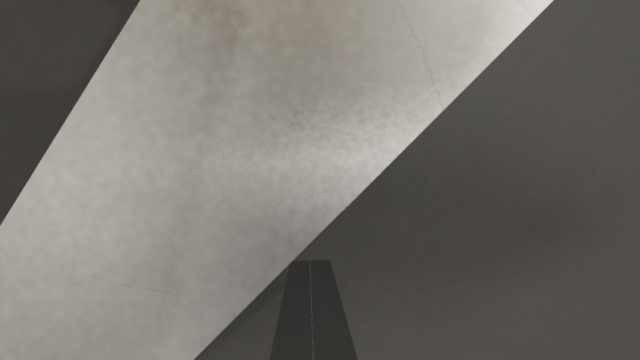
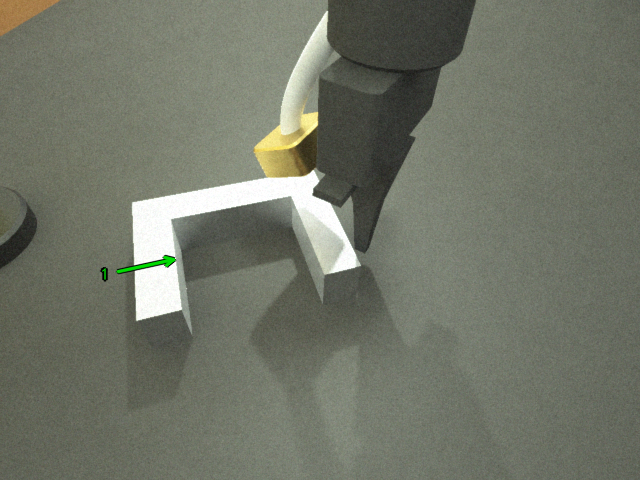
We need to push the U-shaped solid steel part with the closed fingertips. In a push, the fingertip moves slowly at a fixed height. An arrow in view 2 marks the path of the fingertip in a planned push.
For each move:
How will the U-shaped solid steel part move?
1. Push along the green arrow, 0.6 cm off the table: It slides along with almost no turn.
